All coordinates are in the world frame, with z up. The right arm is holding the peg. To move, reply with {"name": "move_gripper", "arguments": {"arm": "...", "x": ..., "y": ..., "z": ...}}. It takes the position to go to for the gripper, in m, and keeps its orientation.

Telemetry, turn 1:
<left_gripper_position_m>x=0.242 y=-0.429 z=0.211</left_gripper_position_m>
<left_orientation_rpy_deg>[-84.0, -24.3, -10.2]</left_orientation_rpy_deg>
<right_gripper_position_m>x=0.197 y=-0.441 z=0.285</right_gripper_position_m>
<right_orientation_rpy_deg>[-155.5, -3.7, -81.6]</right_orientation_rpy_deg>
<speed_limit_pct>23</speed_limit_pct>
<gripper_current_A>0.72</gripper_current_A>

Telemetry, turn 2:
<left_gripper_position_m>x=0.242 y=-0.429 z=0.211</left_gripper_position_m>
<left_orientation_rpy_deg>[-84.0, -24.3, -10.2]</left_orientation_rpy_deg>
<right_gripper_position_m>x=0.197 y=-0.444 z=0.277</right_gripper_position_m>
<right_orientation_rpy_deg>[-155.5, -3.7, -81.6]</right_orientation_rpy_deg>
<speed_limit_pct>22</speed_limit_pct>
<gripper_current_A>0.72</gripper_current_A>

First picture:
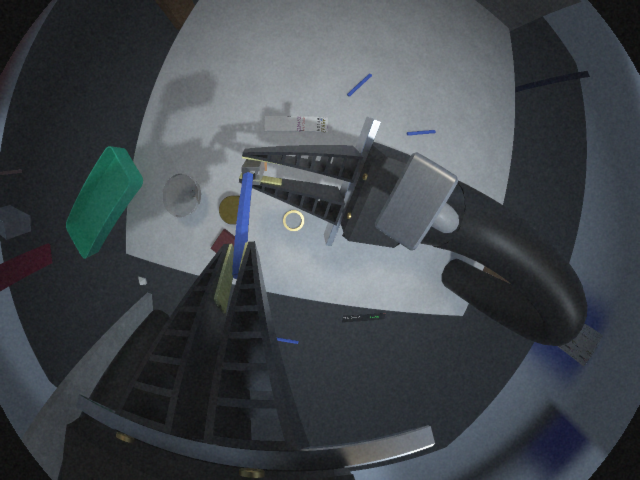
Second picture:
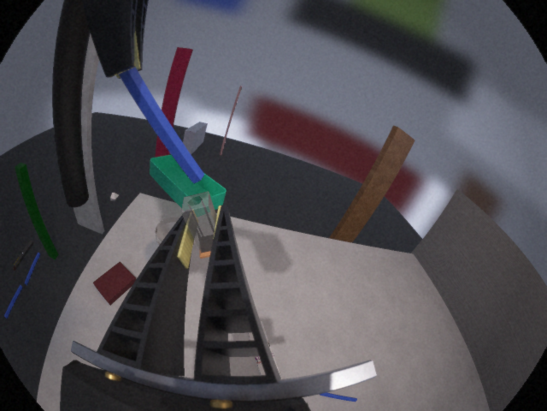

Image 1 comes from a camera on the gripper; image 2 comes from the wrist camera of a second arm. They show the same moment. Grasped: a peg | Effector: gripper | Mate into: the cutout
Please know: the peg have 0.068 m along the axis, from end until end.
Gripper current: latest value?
0.72 A
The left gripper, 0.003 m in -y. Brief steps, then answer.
Now at x=0.242 y=-0.429 z=0.211
Move by x=0.000 y=-0.003 z=0.000
x: 0.242 + 0.000 = 0.242
y: -0.429 - 0.003 = -0.432
z: 0.211 + 0.000 = 0.211
Answer: {"name": "move_gripper", "arguments": {"arm": "left", "x": 0.242, "y": -0.432, "z": 0.211}}
